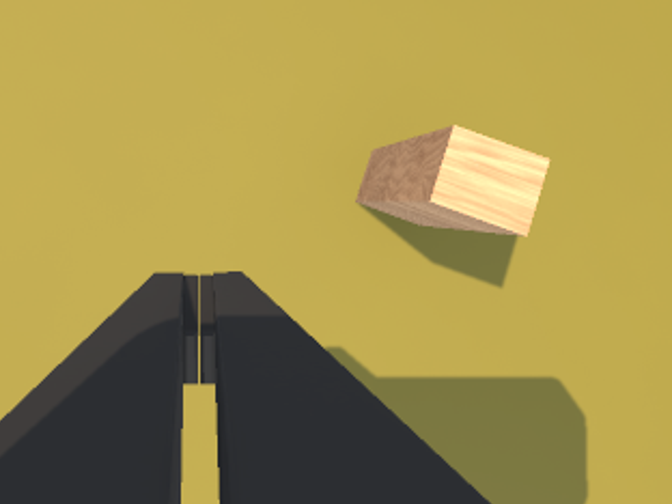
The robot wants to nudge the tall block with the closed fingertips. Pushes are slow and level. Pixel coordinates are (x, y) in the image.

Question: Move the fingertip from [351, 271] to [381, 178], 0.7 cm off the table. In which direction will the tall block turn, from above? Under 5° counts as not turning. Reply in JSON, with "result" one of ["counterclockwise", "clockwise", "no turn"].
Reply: {"result": "clockwise"}
